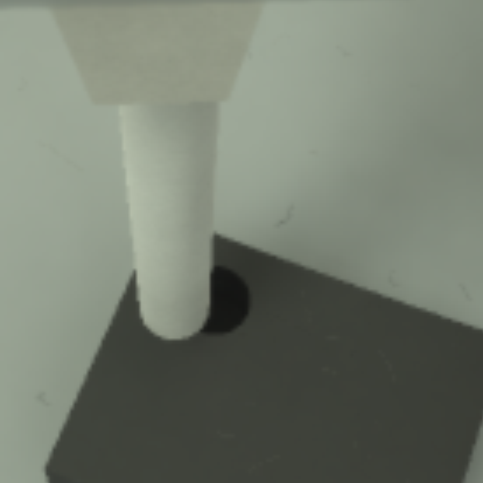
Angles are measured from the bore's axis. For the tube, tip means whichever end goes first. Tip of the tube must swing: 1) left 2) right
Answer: 1

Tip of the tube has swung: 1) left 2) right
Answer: 2

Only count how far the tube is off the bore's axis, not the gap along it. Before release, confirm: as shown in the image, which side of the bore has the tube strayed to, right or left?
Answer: Left

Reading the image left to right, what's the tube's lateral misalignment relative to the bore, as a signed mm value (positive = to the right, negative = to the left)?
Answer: -7 mm

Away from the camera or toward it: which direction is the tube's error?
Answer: Toward the camera.
